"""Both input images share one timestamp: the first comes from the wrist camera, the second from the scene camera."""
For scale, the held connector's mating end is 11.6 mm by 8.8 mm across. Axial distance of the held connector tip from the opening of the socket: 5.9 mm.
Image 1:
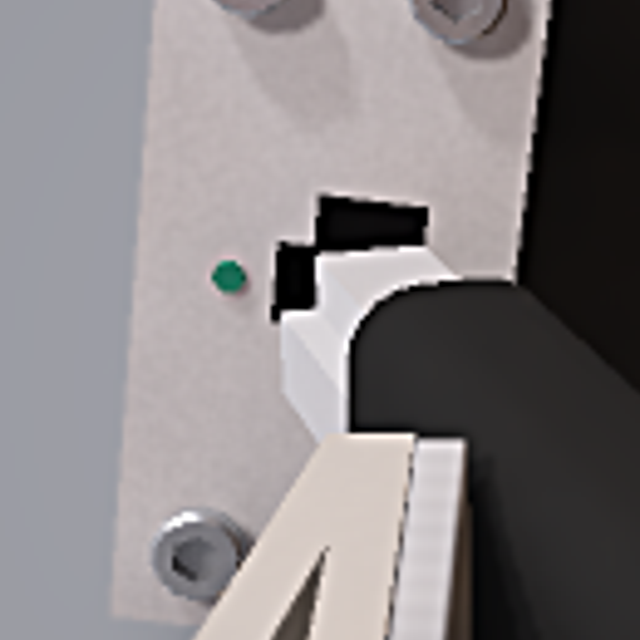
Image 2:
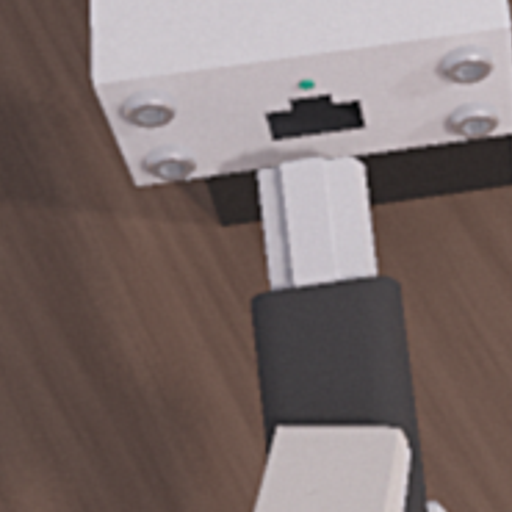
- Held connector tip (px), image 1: (370, 340)
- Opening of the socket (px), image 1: (364, 292)
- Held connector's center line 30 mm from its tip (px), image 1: (543, 546)
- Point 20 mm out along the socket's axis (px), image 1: (335, 395)
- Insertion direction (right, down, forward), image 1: [-0.02, -0.32, 0.95]
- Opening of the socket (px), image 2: (315, 120)
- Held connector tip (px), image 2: (311, 166)
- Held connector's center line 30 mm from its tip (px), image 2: (339, 412)
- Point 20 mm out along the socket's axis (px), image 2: (329, 262)
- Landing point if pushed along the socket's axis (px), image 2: (307, 126)
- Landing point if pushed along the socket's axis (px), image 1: (377, 312)

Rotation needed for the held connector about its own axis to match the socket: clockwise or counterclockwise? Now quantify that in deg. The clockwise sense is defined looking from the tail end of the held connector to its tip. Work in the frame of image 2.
Clockwise, 7°

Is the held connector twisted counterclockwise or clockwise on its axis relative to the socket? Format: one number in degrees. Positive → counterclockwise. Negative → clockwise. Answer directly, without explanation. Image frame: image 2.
+7

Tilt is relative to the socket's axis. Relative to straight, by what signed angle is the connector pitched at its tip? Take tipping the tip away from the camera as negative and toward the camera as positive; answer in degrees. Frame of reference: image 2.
+20°

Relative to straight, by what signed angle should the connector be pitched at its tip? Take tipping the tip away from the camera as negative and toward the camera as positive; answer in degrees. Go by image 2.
-20°

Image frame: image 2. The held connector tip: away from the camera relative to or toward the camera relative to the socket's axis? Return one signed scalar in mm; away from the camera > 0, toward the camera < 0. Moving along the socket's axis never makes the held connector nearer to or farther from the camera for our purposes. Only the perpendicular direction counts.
+1.0

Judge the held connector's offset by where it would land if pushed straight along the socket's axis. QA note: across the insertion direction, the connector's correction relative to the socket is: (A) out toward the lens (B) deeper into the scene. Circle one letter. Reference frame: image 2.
A

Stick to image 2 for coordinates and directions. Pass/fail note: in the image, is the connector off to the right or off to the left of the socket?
Off to the left
